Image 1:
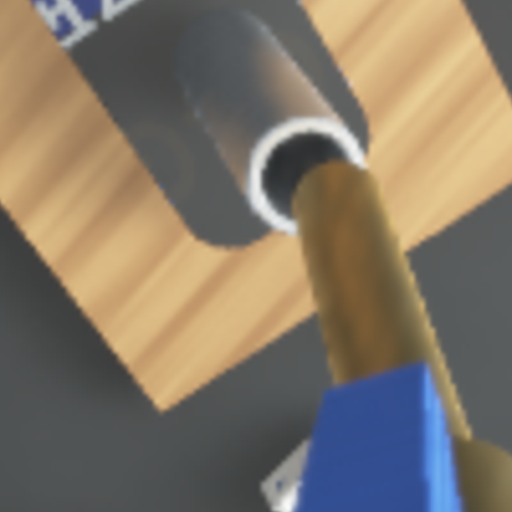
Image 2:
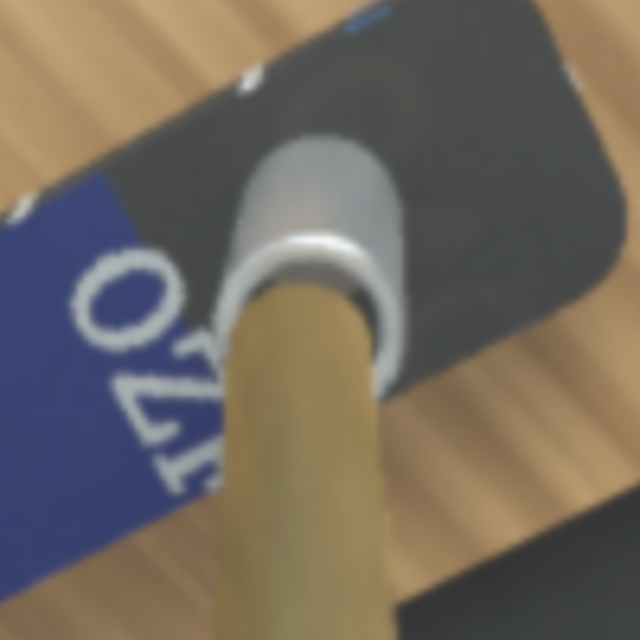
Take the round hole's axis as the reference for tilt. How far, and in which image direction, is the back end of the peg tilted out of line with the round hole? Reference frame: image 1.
8° to the left
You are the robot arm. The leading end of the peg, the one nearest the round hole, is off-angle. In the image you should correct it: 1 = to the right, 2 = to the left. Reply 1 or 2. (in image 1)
2
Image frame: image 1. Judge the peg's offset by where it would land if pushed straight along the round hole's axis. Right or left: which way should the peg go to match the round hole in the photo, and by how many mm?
Left, 1 mm
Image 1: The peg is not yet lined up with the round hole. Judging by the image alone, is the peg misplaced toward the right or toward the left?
Toward the right
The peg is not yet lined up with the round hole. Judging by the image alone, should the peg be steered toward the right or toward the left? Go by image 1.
Toward the left
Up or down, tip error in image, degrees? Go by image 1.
Up 2°
